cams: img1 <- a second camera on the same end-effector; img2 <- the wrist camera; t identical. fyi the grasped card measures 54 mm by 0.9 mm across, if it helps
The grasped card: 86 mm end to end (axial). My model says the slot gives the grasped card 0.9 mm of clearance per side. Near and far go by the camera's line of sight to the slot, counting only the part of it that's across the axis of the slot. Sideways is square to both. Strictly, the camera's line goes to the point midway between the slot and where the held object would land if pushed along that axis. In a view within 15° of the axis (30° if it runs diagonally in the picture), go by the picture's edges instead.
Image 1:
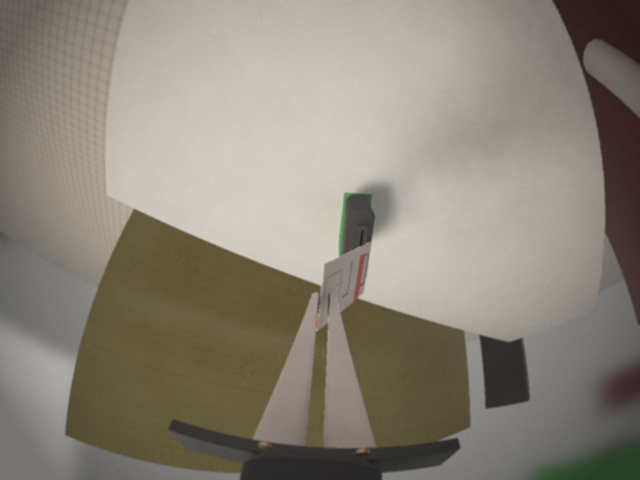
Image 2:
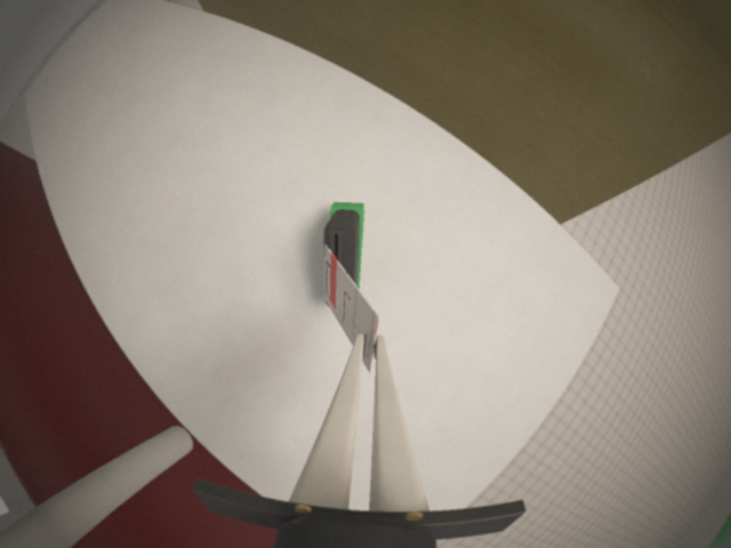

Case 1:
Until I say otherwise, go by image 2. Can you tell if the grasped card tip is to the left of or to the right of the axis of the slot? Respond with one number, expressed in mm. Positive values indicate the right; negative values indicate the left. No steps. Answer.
-6.0
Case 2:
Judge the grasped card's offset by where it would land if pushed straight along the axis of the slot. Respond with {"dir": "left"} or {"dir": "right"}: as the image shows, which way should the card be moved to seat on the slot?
{"dir": "right"}
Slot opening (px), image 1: [359, 254]
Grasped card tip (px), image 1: [367, 267]
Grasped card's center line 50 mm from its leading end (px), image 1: [343, 284]
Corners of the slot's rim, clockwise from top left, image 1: [361, 230], [364, 230], [358, 276], [355, 276]
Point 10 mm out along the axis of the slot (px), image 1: [360, 259]
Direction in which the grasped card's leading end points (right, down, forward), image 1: [0.53, -0.15, 0.84]
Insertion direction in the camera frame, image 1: [0.04, -0.39, 0.92]
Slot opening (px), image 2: [336, 264]
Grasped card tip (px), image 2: [324, 273]
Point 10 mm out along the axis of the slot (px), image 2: [334, 268]
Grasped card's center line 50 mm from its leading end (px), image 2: [350, 312]
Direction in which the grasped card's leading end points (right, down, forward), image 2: [-0.46, -0.52, 0.72]
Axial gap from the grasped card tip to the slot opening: 24.3 mm
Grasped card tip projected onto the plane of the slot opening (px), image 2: [329, 262]
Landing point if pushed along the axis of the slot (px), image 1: [365, 256]
